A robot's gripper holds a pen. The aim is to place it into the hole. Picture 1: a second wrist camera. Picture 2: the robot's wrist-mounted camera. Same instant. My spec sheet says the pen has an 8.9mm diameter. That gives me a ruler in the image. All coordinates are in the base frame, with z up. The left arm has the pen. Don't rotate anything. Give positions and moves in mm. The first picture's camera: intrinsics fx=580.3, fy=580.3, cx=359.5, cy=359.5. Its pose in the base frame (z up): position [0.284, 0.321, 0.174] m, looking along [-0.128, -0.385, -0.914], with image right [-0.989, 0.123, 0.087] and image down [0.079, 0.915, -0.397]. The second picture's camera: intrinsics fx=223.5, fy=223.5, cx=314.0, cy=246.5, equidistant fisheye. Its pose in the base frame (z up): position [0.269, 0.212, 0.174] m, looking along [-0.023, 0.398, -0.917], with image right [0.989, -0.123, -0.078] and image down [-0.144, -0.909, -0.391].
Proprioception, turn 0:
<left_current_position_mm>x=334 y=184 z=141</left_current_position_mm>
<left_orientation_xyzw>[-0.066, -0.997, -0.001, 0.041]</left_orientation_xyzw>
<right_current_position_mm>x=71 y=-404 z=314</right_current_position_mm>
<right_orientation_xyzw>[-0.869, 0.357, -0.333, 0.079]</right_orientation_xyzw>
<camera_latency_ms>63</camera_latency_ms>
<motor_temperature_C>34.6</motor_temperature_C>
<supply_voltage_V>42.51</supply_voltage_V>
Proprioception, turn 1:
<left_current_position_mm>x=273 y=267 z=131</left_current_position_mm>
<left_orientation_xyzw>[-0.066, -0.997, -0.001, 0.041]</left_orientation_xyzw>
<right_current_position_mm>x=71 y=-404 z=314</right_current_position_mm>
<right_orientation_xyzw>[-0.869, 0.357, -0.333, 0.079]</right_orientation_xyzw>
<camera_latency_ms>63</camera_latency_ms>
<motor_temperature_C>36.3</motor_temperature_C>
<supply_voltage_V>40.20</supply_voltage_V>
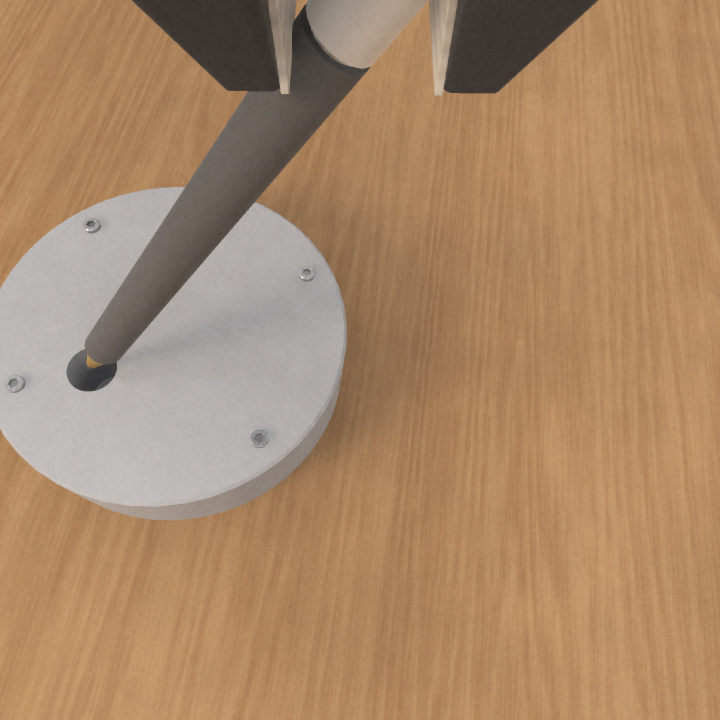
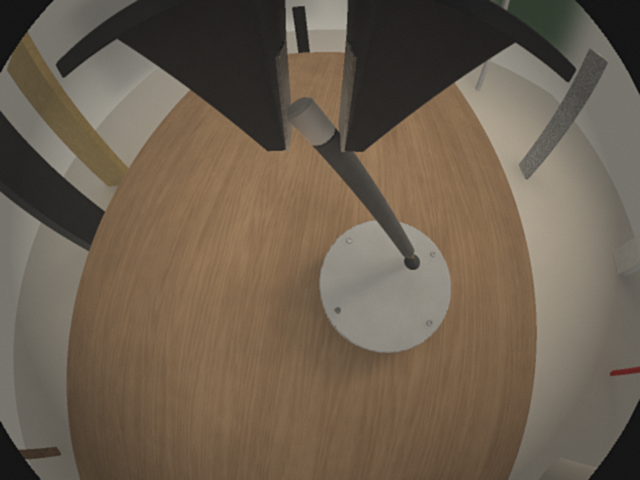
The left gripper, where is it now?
x=273 y=267 z=131
